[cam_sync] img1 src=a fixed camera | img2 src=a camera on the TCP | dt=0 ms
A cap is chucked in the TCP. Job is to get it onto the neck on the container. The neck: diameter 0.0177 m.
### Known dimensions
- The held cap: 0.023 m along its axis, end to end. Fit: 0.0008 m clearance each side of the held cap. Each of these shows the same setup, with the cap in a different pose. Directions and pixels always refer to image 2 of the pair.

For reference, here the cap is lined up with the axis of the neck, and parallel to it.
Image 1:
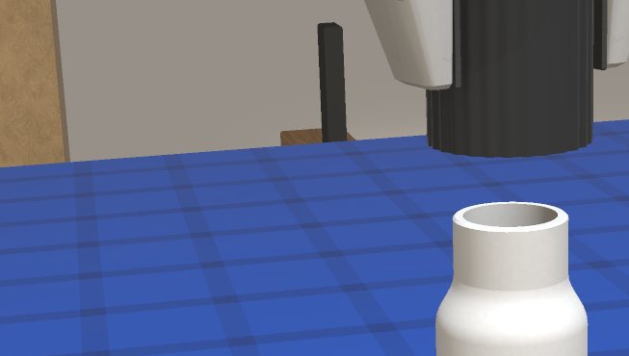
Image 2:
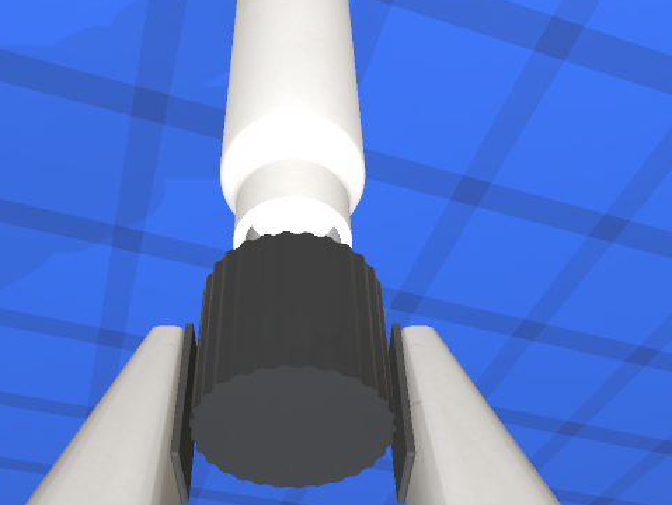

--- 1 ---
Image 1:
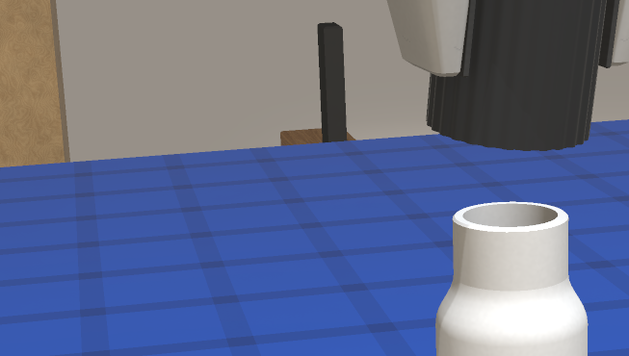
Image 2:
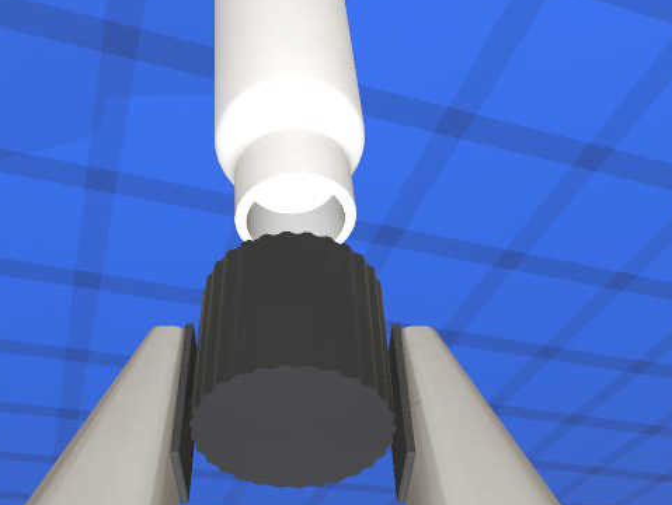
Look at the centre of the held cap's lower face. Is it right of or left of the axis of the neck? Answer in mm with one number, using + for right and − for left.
-1
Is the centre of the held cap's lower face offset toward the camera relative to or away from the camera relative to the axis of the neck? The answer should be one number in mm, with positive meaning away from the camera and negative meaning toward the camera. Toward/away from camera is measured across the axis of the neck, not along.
2
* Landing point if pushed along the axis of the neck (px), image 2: (288, 232)
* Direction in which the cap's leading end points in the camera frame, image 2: [0.00, -0.78, 0.62]

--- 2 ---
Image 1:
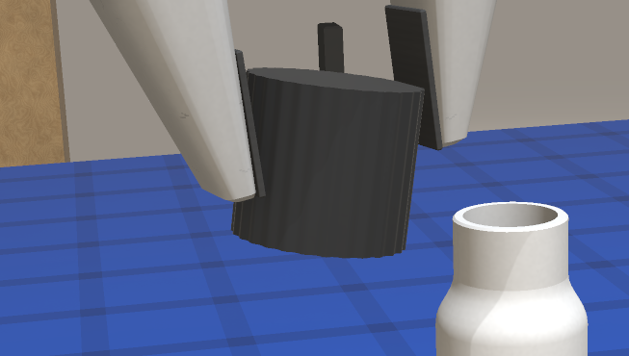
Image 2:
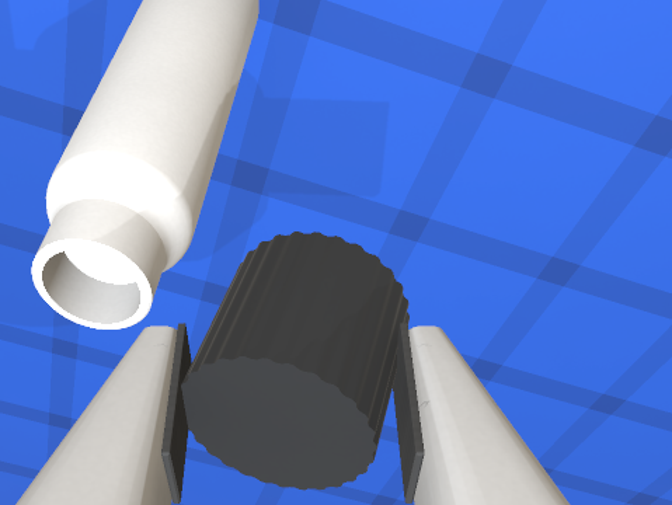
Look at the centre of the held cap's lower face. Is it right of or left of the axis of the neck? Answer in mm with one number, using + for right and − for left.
32
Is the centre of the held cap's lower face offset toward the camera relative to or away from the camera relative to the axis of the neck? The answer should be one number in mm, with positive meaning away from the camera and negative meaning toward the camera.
-11
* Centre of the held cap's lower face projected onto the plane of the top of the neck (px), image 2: (321, 294)
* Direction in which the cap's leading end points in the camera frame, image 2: [0.27, -0.74, 0.61]

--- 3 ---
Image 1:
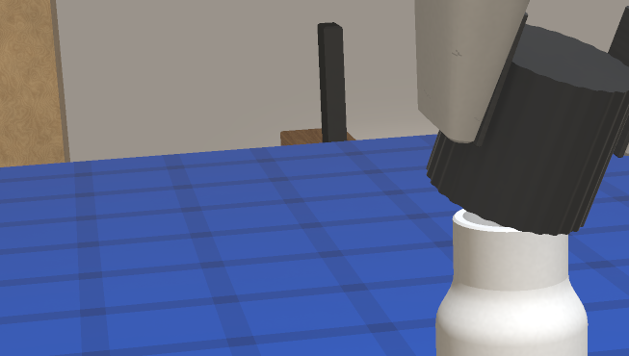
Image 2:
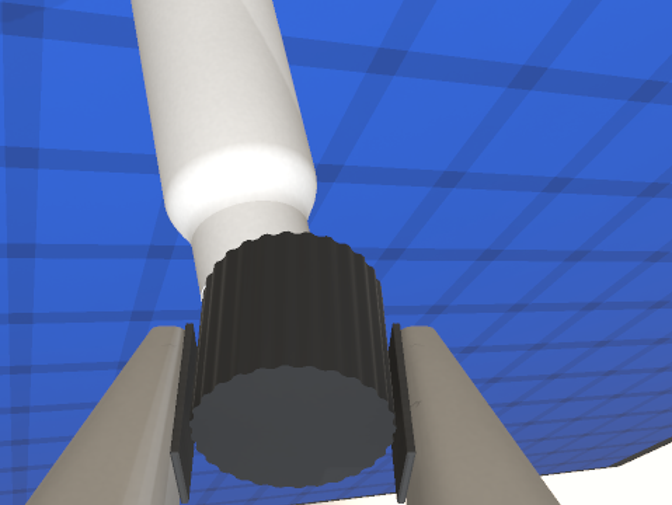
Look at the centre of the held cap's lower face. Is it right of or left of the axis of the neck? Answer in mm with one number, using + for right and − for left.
4
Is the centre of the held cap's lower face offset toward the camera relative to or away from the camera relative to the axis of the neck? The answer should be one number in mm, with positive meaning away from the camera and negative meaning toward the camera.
-4
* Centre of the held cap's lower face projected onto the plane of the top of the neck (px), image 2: (286, 273)
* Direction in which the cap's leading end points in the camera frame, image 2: [0.00, -0.78, 0.62]

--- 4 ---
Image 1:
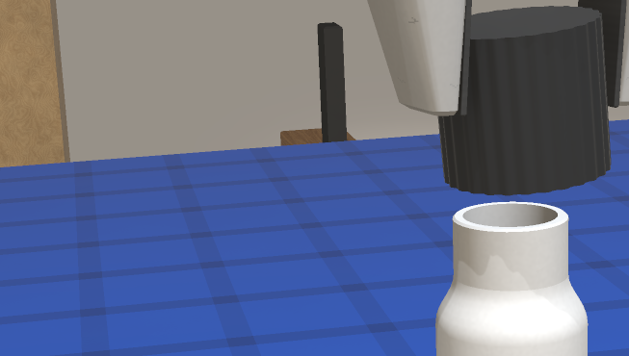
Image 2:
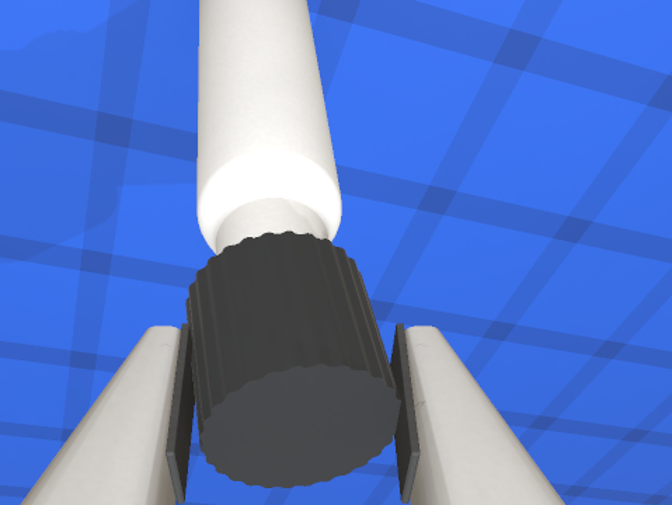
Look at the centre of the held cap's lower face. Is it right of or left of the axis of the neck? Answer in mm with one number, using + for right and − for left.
0
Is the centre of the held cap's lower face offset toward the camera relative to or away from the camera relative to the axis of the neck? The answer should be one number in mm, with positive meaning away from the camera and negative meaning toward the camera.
-4
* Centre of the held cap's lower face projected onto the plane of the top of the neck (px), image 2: (272, 265)
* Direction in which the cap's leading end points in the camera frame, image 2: [-0.16, -0.78, 0.61]
